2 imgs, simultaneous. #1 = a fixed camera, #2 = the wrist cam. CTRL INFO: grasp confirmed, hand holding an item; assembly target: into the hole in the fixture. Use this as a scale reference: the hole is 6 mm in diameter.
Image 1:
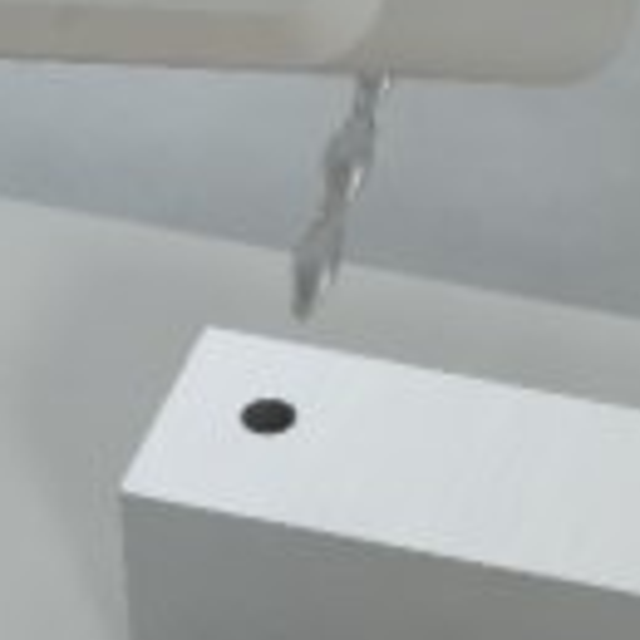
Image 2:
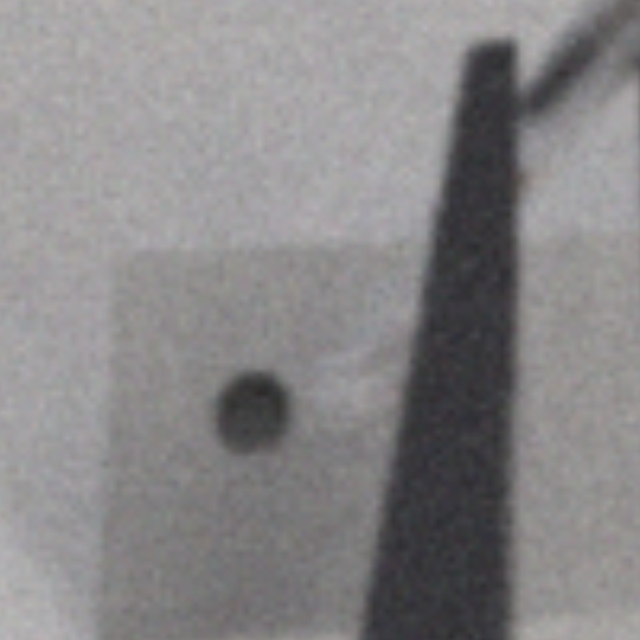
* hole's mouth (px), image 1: (268, 416)
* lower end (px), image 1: (301, 310)
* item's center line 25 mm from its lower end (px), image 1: (366, 98)
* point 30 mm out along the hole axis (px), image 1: (256, 189)
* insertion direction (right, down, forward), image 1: [-0.04, 0.73, 0.68]
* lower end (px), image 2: (329, 400)
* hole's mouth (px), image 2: (252, 412)
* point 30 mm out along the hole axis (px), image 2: (278, 366)
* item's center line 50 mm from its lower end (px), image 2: (595, 54)
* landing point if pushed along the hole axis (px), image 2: (312, 422)
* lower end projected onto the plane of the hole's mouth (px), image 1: (307, 430)

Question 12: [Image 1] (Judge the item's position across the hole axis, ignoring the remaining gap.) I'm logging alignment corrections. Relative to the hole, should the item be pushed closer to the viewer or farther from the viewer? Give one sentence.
It should be pushed farther from the viewer.

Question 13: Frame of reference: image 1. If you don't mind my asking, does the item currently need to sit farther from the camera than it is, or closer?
farther

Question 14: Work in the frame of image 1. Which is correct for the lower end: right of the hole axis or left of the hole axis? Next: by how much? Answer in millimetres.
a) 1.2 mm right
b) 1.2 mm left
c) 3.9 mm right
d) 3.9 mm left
c

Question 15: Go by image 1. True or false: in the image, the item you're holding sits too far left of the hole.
False

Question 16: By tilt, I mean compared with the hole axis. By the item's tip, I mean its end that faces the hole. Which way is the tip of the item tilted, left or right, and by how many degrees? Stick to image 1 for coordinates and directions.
Left, 17 degrees

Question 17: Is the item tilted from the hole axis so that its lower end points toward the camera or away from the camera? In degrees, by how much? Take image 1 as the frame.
toward, 10°
